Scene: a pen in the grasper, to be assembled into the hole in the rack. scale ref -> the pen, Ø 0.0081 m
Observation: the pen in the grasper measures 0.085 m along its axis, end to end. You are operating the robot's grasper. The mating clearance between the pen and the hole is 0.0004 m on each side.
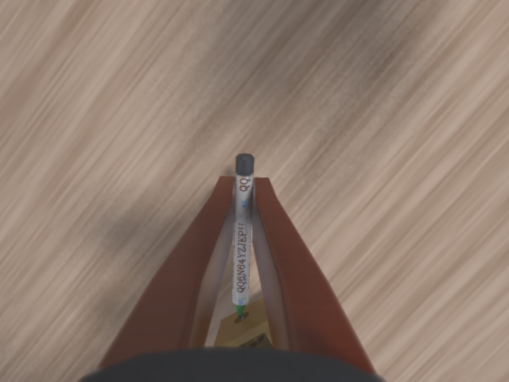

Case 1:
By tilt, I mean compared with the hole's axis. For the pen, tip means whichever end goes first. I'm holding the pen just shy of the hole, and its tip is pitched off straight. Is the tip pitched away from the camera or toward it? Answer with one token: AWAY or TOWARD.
AWAY

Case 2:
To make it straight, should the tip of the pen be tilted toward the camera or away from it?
The tip should be tilted 25.4° toward the camera.

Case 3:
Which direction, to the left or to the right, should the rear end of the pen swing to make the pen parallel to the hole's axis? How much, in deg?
left, 26.7°

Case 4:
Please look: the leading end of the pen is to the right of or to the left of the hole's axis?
left

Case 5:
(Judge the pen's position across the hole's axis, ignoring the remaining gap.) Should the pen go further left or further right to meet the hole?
right

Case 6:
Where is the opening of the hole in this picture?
(241,317)

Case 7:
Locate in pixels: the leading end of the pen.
(239,318)

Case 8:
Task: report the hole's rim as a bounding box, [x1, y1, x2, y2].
[234, 312, 249, 323]

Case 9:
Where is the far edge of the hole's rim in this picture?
(240,315)

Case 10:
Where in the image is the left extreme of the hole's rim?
(234,322)

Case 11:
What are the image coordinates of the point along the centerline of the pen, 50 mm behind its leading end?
(242,229)

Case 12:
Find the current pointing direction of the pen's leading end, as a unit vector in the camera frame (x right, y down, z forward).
[-0.04, 0.94, 0.34]

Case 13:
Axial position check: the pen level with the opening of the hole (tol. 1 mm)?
yes

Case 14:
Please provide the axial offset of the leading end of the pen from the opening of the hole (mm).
0.4 mm

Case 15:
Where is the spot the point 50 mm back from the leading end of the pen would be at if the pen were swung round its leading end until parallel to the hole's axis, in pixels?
(187,234)

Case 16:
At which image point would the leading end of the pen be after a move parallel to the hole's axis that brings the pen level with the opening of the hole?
(240,319)
